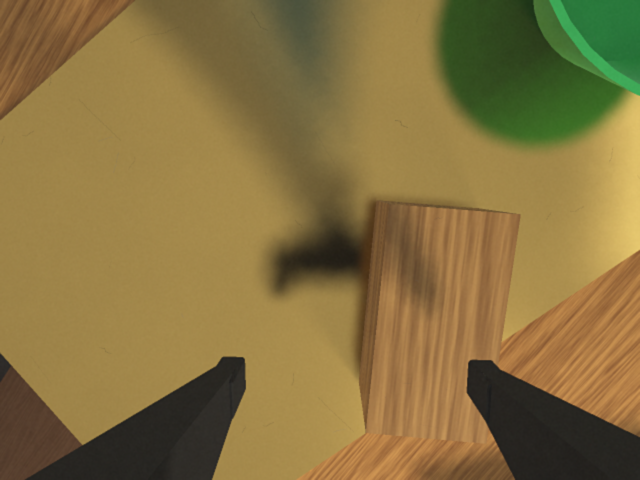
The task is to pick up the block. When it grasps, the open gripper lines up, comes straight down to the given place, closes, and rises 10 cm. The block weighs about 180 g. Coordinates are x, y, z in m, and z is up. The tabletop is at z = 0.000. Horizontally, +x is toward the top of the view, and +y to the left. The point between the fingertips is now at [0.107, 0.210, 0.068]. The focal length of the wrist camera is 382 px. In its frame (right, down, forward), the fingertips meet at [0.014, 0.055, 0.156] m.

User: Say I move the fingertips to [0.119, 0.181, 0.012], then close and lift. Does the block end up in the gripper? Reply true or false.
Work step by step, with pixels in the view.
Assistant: Open fingertips: [321, 304] and [487, 306]
Their height above the table: 0.012 m
Way in: clear.
The fingers overlap it by 0.035 m from their tips.
Width at the pads: 0.057 m
Once gripped, the pads press on it head-on.
Weight: about 180 g
Center of mass: [426, 311], 0.001 m horizontally from the middle of where it's gripped
The pads can hold that.
Answer: true

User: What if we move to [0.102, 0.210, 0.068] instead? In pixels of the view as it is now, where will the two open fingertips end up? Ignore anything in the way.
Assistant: [246, 384] and [466, 388]
